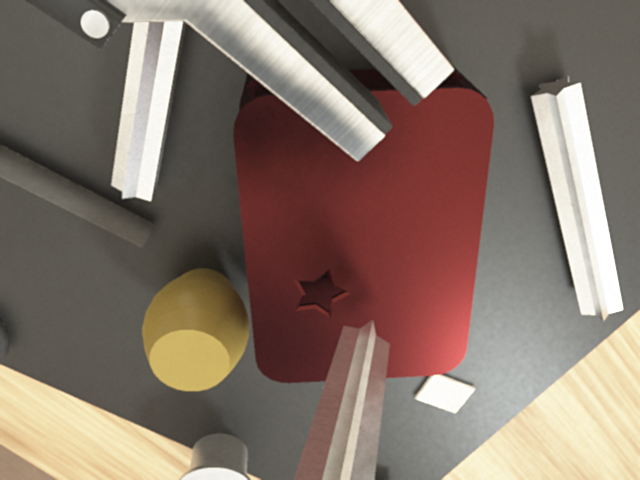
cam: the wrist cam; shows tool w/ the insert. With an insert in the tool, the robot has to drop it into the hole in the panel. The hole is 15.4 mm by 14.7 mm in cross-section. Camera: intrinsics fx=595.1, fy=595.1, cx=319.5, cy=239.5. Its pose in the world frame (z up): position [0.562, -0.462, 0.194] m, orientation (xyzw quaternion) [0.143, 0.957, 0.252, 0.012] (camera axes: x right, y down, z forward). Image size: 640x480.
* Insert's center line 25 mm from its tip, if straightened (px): [374, 401]
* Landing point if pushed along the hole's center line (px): [360, 319]
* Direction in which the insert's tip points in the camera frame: [0.16, -0.23, 0.96]
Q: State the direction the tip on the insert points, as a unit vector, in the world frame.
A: [-0.12, 0.32, -0.94]
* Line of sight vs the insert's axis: 23°
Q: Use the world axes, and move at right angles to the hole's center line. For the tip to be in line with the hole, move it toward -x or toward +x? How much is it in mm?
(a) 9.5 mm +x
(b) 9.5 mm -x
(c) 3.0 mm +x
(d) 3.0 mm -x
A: a
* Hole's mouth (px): [320, 294]
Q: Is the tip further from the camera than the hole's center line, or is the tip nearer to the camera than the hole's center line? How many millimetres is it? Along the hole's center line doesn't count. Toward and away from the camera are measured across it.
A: 11.5 mm further
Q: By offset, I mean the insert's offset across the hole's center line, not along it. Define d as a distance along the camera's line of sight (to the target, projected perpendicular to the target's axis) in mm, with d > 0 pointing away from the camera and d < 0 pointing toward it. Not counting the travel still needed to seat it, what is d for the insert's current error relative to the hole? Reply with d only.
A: 11.5
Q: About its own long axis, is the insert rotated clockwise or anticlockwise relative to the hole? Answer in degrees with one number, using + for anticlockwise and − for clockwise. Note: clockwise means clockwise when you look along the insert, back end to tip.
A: -2
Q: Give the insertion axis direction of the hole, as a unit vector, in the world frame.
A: [0.00, 0.00, -1.00]
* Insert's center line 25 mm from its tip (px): [355, 378]
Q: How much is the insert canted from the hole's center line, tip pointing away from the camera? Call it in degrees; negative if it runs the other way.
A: 17
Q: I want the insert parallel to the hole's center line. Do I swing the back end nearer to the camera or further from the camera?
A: Further
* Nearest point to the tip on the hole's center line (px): [321, 316]
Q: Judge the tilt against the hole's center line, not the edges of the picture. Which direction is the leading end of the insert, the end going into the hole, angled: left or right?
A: right
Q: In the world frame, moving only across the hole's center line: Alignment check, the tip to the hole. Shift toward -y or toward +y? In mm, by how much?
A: 13.1 mm -y
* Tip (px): [363, 341]
